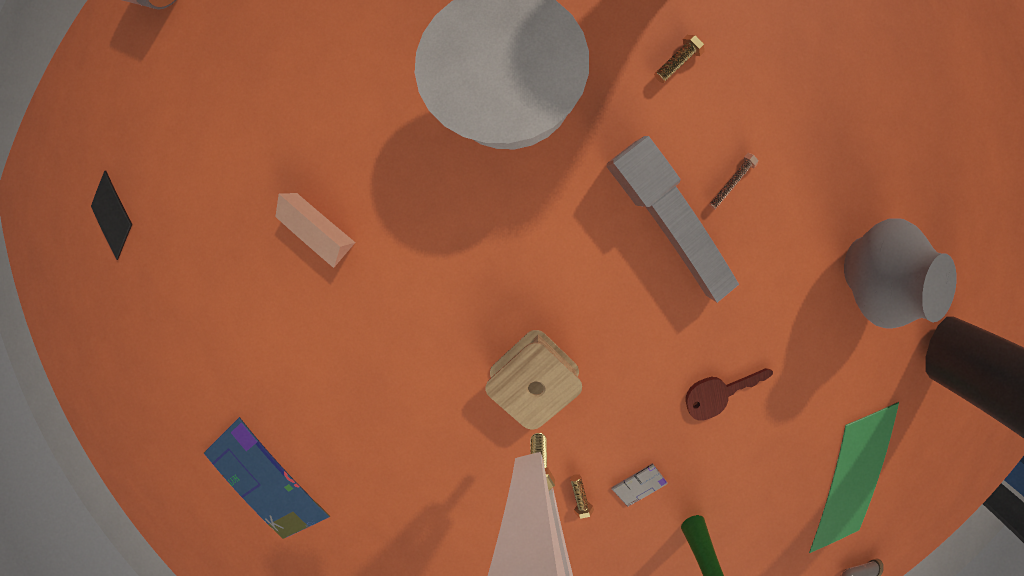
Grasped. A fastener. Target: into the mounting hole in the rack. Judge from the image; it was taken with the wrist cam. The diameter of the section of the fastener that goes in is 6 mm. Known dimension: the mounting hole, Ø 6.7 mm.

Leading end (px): x=538, y=438
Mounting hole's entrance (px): x=535, y=389
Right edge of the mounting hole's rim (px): x=543, y=389
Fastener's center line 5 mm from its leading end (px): x=538, y=446
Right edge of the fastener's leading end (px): x=546, y=438
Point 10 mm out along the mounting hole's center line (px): x=535, y=400
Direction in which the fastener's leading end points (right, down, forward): [0.06, -0.24, 0.97]
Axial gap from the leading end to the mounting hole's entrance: 25.2 mm
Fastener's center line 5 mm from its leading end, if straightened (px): x=538, y=446
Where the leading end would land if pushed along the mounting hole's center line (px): x=539, y=406
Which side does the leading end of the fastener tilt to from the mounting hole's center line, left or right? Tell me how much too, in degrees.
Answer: 0.5° left
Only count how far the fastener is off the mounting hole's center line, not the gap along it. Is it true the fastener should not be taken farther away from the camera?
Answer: Yes
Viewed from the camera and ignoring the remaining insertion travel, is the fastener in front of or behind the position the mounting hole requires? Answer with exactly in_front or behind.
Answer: behind
